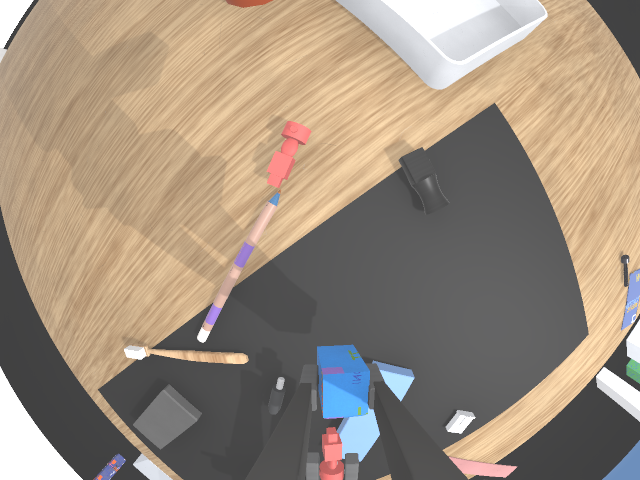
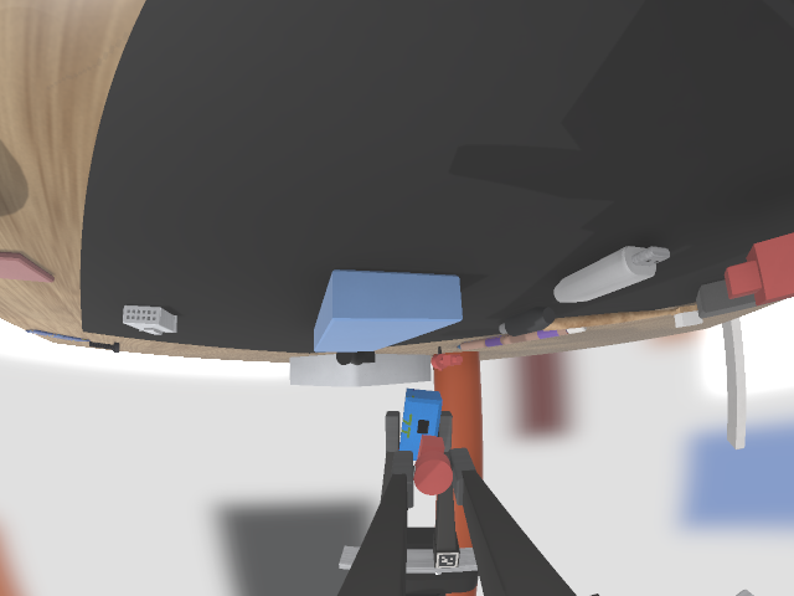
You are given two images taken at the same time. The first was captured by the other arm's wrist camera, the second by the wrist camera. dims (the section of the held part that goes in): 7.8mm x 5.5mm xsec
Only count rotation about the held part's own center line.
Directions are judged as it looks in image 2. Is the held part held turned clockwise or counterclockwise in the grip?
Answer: Clockwise

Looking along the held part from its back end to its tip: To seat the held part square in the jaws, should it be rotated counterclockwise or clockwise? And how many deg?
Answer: Counterclockwise, 12°

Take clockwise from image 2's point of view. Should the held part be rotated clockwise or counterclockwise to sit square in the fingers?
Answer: Counterclockwise
